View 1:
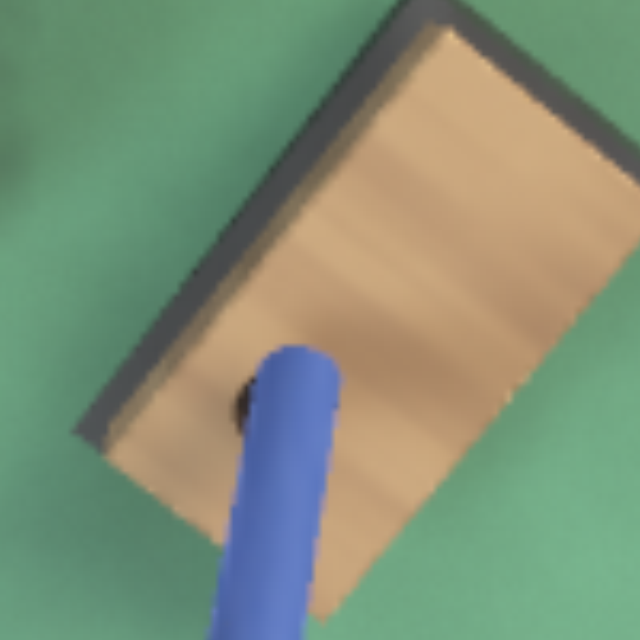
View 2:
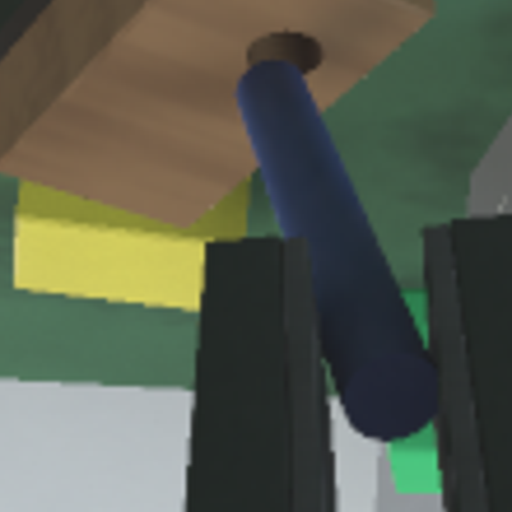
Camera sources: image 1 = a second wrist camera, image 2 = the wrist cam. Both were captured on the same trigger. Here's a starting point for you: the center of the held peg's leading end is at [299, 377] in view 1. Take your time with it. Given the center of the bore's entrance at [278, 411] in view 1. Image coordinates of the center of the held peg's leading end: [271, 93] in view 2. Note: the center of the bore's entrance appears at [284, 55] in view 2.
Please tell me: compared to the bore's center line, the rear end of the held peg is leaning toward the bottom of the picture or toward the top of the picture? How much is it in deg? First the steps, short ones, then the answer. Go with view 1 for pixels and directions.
Tip at [299, 377]
20 mm back along its center line: [270, 547]
If it were straight, that would be at [314, 424]
The difference has a component of 131.9 px toward the bottom of the picture
At about 12.46 px/mm, that's 131.9 / 12.46 = 10.6 mm
Its rear end leans asin(10.6 / 20) = 32° that way, so its tip points toward the top of the picture
Final answer: 32 degrees down

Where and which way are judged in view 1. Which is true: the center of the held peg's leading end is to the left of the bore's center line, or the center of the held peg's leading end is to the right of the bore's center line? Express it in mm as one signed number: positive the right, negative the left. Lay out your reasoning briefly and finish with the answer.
Tip at [299, 377], bore at [278, 411]
Gap along the axis ≈ 2.1 mm
Pushed straight in, it lands at [297, 373]
Its miss has a component of 18.8 px to the right
Scale that way ≈ 11.55 px/mm
Offset = 18.8 / 11.55 = 1.6 mm
Final answer: 1.6

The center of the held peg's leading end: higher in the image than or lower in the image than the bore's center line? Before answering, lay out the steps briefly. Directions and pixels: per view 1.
Tip at [299, 377], bore at [278, 411]
Gap along the axis ≈ 2.1 mm
Pushed straight in, it lands at [297, 373]
Its miss has a component of 38.0 px toward the top of the picture
Scale that way ≈ 11.37 px/mm
Offset = 38.0 / 11.37 = 3.3 mm
Final answer: higher
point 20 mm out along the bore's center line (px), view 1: [290, 461]
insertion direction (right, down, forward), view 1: [-0.01, -0.24, 0.97]
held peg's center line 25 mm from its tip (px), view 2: [312, 196]
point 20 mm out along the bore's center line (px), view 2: [293, 227]
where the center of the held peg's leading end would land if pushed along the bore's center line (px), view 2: [271, 76]

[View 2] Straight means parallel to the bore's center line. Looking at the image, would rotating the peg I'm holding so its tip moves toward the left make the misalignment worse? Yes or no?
Yes
